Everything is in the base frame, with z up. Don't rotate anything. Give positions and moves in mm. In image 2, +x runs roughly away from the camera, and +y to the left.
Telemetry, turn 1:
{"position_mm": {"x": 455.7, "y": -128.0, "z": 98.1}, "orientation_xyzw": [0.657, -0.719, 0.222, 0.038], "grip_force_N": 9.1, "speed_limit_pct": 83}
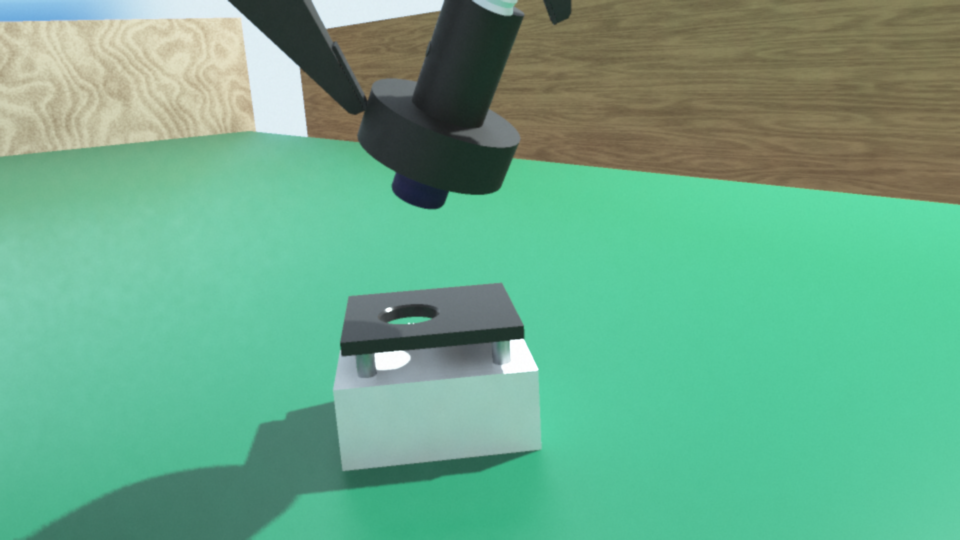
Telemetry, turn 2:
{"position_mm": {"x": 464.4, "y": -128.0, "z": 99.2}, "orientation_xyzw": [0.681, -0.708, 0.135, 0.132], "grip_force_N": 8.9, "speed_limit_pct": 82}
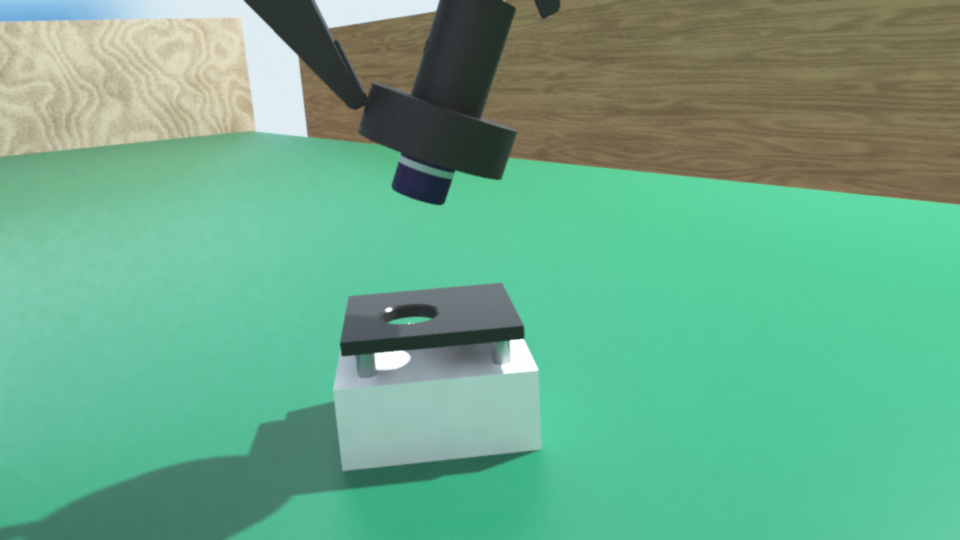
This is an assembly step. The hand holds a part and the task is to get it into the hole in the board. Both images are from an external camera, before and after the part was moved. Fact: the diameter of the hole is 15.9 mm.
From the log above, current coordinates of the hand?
{"x": 464.4, "y": -128.0, "z": 99.2}
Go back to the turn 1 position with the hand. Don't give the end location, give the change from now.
{"x": -8.7, "y": 0.0, "z": -1.1}
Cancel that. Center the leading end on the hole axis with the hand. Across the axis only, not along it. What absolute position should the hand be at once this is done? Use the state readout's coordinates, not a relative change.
{"x": 465.0, "y": -123.1, "z": 99.2}
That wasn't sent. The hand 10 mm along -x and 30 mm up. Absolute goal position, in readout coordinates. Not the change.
{"x": 454.4, "y": -128.0, "z": 129.2}
